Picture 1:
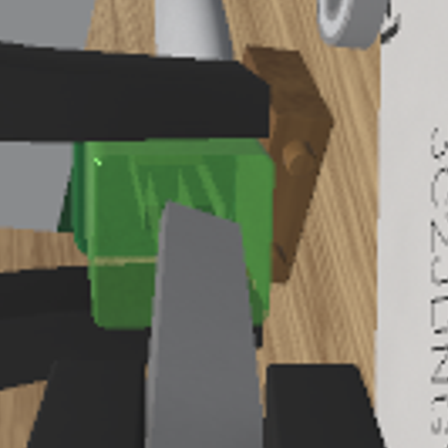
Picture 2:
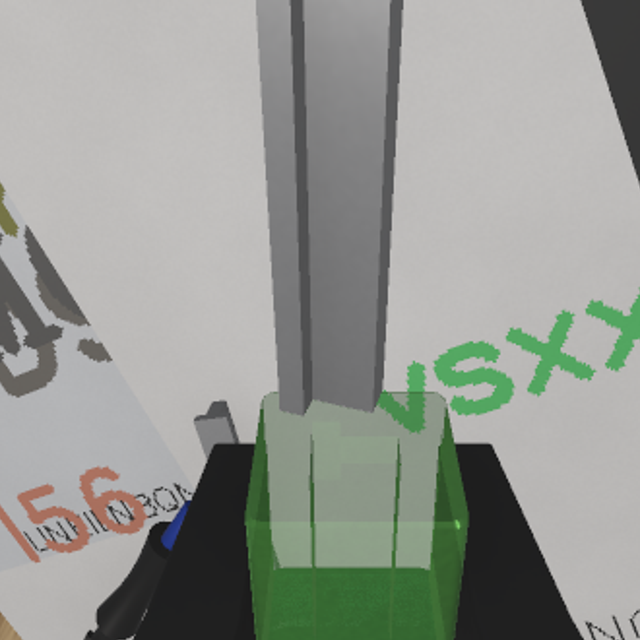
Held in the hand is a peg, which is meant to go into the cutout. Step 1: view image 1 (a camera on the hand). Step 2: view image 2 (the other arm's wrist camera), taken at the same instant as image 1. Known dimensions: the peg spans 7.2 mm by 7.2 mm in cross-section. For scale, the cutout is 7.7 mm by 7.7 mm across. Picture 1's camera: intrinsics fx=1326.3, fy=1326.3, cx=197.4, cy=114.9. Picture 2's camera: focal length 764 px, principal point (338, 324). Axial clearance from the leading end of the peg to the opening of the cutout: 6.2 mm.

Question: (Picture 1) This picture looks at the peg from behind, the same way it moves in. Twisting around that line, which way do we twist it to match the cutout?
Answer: Counterclockwise.
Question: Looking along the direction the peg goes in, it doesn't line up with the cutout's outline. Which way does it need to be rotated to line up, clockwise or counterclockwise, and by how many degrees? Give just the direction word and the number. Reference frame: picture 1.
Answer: counterclockwise 18
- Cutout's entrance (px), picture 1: (183, 243)
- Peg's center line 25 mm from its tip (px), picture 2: (336, 98)
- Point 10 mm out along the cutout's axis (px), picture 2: (356, 353)
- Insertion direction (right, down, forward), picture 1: [-0.11, -0.21, 0.97]
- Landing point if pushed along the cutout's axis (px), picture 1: (184, 227)
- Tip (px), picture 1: (191, 246)
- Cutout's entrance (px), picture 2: (355, 449)
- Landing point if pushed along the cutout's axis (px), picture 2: (336, 448)
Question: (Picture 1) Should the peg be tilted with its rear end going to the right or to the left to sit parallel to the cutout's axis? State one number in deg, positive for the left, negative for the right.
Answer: -6
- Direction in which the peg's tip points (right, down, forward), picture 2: [0.00, 0.80, 0.61]
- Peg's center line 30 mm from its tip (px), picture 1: (191, 378)
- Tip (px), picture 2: (336, 391)
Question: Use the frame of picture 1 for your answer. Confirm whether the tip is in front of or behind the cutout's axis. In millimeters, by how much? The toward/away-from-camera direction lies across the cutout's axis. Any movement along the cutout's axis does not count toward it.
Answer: In front, 1.5 mm
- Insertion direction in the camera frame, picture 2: [0.00, 0.85, 0.52]
